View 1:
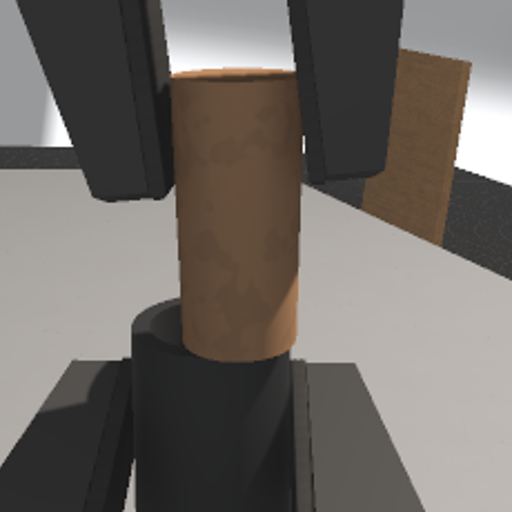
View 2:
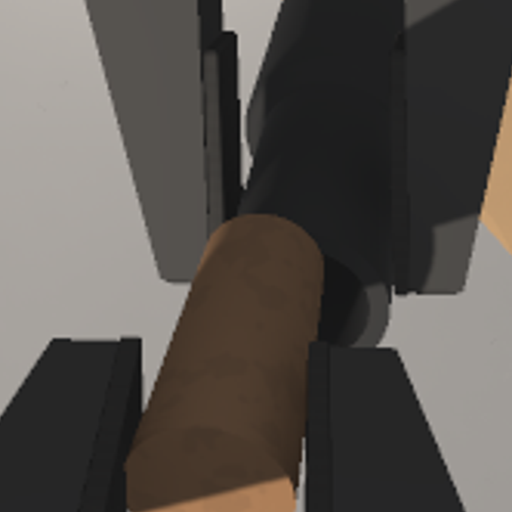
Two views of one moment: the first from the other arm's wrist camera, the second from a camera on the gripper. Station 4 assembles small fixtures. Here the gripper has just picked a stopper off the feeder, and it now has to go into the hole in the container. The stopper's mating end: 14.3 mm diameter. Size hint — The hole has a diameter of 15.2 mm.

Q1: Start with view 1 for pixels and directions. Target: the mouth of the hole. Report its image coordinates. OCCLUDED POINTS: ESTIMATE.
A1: (211, 322)
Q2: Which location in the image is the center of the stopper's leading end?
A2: (239, 337)
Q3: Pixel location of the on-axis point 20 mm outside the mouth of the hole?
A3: (209, 163)
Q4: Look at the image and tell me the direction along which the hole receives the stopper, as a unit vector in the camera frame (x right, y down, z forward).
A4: [0.01, 1.00, 0.10]
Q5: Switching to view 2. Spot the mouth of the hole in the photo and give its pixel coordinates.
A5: (301, 305)
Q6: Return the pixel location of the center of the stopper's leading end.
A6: (263, 264)
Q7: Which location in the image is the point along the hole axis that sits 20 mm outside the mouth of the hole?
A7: (275, 445)
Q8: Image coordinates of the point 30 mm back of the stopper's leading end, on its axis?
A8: (209, 487)
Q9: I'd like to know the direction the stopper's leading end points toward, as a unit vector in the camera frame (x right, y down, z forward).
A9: [0.13, -0.39, 0.91]
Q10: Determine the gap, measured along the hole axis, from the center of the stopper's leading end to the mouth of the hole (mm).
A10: 0.6 mm
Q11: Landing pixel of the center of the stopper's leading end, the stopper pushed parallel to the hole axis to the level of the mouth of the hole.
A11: (264, 260)
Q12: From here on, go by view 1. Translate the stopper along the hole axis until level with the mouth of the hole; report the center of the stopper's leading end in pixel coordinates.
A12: (239, 342)
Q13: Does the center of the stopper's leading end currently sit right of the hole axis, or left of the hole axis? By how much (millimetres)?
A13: Right, 3.4 mm
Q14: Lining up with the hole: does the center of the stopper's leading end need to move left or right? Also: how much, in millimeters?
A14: Left, 3.4 mm
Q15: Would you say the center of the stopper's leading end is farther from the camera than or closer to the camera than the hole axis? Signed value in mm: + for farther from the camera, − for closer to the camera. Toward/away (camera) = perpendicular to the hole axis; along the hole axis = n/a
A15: -6.1
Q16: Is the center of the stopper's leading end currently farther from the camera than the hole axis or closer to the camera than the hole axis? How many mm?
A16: Closer, 6.1 mm
